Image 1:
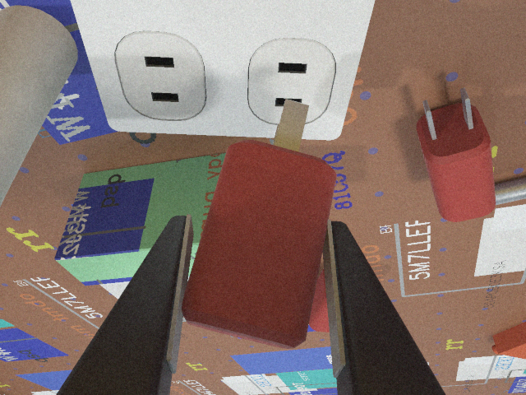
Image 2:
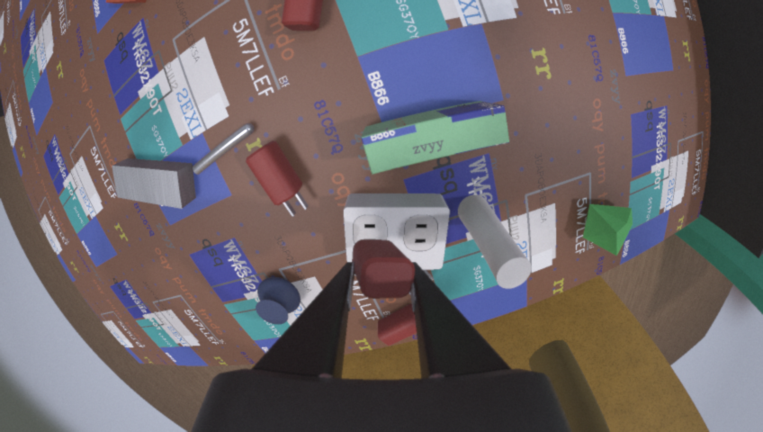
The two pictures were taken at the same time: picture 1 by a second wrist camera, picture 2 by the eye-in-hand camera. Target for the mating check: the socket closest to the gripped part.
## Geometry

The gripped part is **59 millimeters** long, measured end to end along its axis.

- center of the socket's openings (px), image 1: [290, 86]
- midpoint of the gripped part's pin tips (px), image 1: [292, 115]
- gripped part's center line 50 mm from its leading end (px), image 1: [248, 296]
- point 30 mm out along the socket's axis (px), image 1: [293, 159]
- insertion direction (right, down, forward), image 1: [0.01, -0.79, 0.62]
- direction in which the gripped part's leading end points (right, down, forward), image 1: [0.23, -0.91, 0.36]
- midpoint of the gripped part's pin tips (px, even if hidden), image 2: [369, 249]
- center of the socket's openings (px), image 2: [369, 233]
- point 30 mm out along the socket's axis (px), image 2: [368, 256]
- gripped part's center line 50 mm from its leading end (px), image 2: [384, 274]
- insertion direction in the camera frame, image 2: [0.00, -0.44, 0.90]
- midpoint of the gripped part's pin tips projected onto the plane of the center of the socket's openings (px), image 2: [370, 237]
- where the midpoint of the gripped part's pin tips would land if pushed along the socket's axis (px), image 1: [290, 77]

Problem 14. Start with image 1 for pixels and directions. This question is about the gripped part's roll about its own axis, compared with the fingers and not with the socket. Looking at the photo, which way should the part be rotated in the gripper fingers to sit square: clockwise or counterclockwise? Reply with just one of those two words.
counterclockwise

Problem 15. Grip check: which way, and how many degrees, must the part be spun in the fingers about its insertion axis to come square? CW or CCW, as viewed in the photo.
CCW 5°

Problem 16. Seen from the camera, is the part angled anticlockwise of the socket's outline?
No

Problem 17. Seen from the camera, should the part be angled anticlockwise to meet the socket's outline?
Yes

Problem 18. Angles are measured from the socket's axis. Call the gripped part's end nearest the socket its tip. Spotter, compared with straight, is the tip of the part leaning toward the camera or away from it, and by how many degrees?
Toward the camera, 16°

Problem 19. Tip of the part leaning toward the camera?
Yes

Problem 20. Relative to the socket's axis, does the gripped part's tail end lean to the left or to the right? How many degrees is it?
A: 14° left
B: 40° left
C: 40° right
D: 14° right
A

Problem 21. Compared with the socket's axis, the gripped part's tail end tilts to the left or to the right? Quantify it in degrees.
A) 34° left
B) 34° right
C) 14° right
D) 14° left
D

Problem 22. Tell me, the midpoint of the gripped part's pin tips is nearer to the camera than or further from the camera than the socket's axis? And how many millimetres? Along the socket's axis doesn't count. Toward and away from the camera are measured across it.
nearer, 3 mm

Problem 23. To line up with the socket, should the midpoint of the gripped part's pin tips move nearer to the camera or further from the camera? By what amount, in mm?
further, 3 mm

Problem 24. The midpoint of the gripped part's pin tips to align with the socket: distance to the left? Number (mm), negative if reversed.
0

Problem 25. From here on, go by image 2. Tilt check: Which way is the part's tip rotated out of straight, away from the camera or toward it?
The tip is rotated 18° away from the camera.

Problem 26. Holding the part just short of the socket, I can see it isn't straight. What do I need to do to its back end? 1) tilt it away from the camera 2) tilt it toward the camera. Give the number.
1
